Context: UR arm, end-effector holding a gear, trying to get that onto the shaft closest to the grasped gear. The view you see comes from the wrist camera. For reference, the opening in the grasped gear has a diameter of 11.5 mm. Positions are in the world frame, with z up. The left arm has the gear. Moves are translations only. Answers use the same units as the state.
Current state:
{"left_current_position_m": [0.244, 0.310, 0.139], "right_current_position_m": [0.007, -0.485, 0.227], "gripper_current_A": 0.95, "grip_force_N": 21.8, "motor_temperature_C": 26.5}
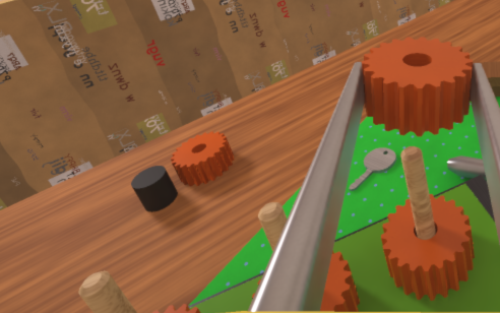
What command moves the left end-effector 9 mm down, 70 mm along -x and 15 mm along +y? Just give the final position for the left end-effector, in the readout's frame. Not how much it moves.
[0.174, 0.325, 0.130]
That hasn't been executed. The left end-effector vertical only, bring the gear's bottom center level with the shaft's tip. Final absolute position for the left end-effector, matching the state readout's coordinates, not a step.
[0.244, 0.310, 0.118]
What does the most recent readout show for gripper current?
0.95 A
